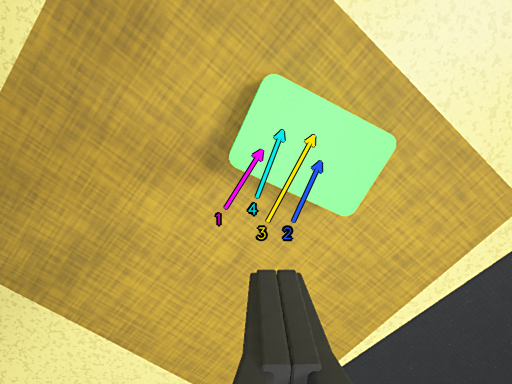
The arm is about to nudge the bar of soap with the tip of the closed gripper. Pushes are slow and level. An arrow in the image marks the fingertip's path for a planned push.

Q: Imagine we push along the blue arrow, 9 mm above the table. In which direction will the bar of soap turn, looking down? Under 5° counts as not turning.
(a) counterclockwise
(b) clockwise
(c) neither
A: a
